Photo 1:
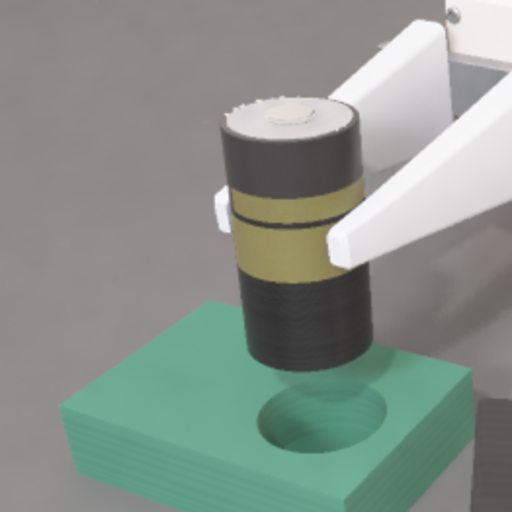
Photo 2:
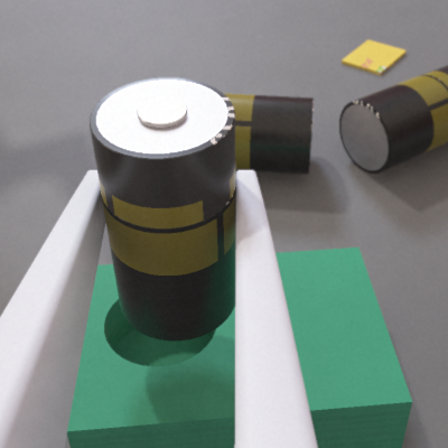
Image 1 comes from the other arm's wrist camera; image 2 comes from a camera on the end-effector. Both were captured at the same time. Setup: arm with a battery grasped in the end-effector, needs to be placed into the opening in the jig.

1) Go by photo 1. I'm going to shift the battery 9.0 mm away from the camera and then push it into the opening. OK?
No. That move goes the wrong way. Swing the battery's tail end 2° left, pivoting on its tip. Move the battery 9.0 mm towards the camera. Then push it straight in.

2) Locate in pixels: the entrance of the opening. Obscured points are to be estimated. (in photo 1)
[322, 414]

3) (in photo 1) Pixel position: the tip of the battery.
[310, 340]

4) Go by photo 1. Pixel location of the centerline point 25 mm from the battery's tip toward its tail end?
[302, 254]

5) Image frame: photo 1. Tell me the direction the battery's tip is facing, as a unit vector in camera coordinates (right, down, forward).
[0.00, 0.87, 0.49]

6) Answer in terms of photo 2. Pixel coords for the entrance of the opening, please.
[160, 321]

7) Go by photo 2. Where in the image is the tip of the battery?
[178, 295]

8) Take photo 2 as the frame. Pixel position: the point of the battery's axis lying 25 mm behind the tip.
[172, 230]

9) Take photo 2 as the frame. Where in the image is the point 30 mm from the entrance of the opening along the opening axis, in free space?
[153, 247]

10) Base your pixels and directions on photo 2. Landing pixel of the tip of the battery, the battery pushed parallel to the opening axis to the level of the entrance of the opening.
[181, 337]

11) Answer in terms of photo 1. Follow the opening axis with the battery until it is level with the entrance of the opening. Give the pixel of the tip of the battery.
[318, 395]

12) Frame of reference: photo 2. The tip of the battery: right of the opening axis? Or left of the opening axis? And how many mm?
5.8 mm right

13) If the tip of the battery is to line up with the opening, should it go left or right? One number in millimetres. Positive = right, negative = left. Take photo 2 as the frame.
-5.8
